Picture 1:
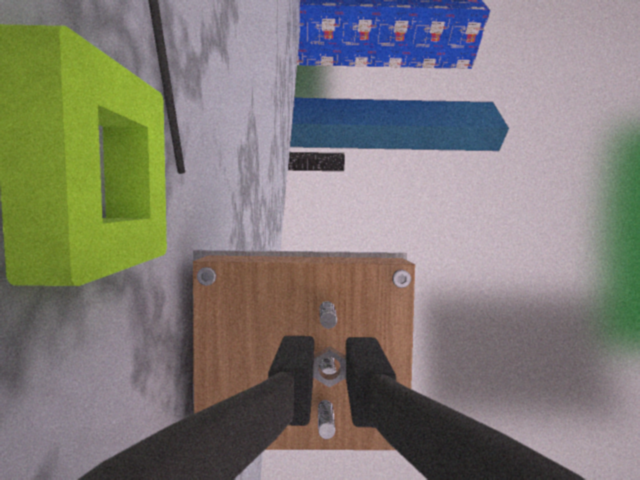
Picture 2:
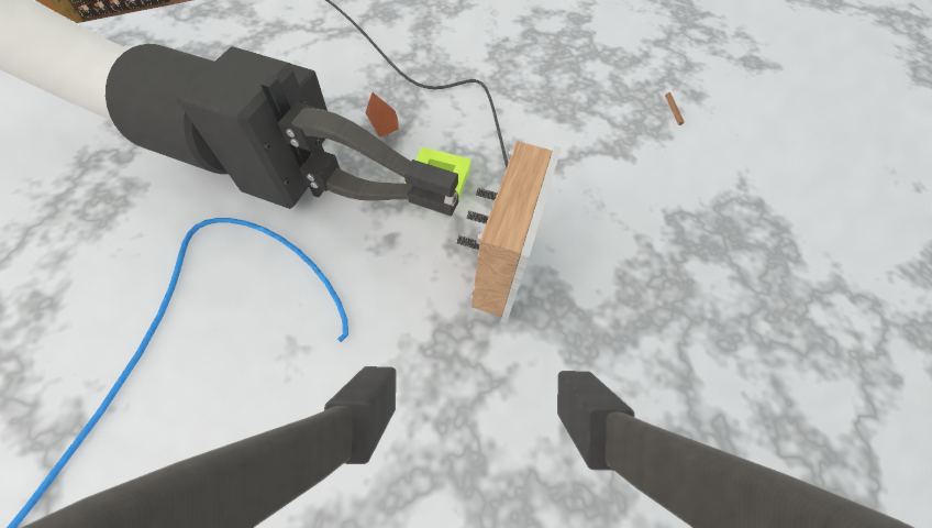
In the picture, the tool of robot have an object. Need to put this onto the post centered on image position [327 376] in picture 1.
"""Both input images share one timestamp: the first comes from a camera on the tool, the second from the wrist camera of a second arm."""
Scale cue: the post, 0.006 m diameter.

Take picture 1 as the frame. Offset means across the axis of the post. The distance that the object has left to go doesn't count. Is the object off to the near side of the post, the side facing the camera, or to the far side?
near
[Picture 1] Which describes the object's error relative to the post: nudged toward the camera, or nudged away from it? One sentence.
It's nudged toward the camera.
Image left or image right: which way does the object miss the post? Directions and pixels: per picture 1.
Image right
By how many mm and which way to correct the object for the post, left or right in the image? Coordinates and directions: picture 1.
1.0 mm left
